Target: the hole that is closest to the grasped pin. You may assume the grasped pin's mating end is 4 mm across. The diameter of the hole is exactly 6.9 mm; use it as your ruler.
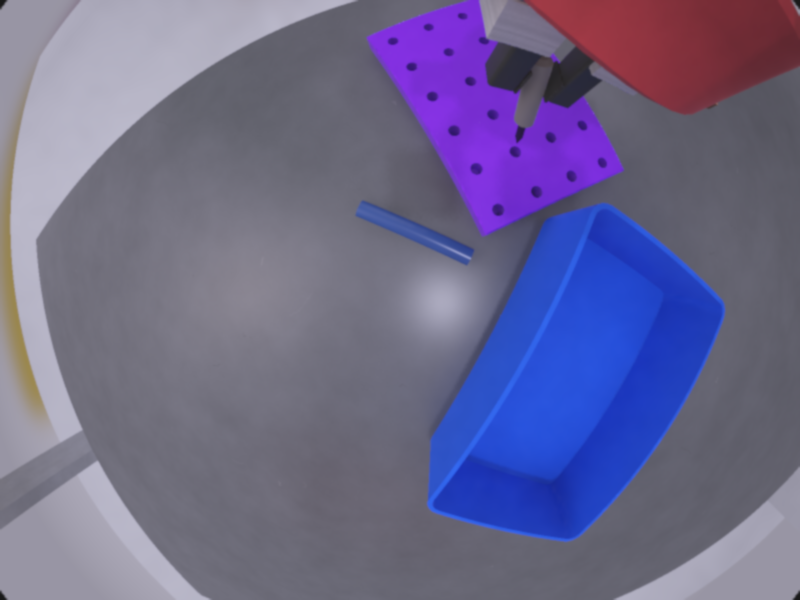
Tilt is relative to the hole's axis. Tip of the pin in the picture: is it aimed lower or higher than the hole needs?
lower

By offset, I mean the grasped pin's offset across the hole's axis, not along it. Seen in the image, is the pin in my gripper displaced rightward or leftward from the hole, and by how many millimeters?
Leftward, 2 mm

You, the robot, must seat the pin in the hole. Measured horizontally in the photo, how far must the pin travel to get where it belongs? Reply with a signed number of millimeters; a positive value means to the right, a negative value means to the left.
+2 mm

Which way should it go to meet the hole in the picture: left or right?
Right

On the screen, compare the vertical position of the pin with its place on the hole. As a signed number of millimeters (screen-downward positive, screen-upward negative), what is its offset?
-1 mm

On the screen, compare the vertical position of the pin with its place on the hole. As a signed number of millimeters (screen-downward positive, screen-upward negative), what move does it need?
+1 mm

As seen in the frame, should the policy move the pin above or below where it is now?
Below

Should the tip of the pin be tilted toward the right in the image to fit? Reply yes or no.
no

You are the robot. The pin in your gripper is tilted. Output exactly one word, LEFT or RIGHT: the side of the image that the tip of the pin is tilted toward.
RIGHT

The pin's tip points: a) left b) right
b
